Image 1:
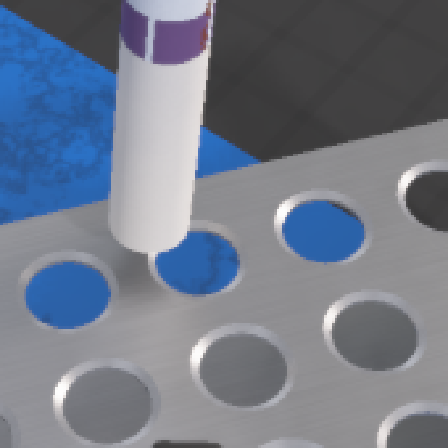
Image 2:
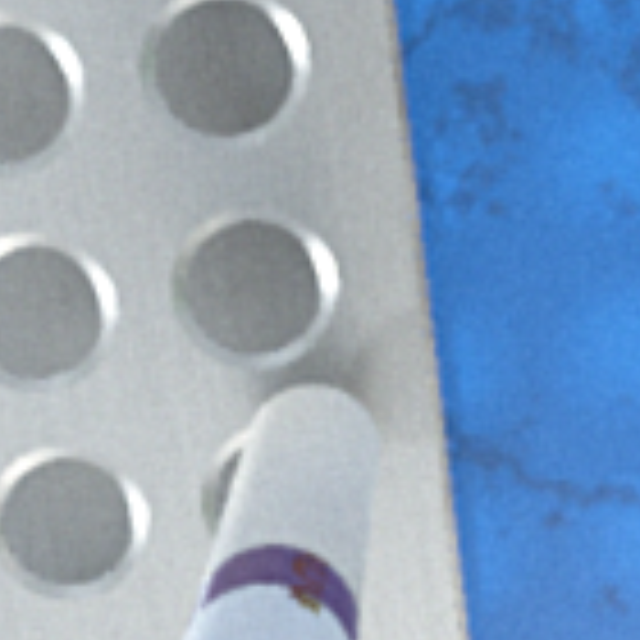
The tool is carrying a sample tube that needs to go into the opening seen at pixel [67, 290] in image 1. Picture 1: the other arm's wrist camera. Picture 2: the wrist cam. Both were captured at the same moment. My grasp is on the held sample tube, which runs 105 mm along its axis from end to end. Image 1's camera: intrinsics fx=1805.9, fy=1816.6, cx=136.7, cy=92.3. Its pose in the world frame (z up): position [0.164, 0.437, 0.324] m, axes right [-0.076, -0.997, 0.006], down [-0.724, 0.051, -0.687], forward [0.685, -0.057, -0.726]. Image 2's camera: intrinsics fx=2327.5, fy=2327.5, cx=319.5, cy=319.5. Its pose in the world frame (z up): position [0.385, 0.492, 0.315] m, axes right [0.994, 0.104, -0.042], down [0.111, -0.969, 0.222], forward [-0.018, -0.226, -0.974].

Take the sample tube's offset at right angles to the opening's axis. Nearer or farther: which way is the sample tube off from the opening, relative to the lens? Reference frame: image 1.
Farther
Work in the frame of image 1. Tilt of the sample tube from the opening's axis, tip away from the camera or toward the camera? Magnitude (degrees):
1° away
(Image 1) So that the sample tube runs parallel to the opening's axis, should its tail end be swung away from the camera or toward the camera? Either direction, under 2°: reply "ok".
ok
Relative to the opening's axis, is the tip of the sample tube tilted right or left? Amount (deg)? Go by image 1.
3° left
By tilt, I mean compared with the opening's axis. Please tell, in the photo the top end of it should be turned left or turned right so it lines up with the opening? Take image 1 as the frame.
left
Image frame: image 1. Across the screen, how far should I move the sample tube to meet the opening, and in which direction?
15.5 mm to the left
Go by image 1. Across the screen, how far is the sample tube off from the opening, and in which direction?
15.5 mm to the right
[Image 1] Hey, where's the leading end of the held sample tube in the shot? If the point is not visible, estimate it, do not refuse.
[148, 224]
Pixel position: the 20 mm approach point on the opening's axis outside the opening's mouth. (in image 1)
[65, 223]
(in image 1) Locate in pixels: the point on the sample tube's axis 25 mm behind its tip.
[156, 137]
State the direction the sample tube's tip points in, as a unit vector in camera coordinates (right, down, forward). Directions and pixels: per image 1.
[-0.05, 0.68, 0.74]
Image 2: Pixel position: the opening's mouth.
[253, 289]
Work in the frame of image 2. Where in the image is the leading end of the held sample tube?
[314, 446]
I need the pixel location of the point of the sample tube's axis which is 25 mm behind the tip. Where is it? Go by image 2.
[298, 521]
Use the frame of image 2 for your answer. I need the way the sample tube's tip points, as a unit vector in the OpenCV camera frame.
[0.07, -0.26, 0.96]
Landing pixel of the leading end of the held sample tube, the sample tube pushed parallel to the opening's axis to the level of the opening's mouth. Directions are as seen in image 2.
[317, 429]
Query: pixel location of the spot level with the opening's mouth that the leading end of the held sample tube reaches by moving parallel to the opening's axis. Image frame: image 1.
[148, 247]
